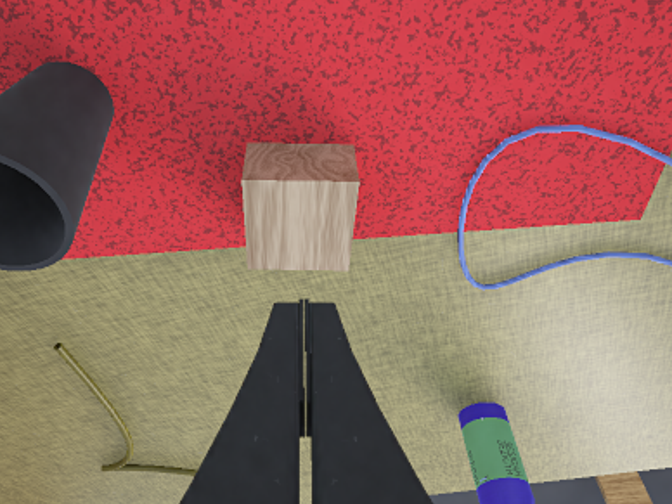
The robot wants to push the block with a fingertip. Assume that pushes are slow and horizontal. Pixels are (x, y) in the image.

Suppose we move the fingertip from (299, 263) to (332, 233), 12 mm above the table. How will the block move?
It slides, and turns counterclockwise by about 20° (seen from above).
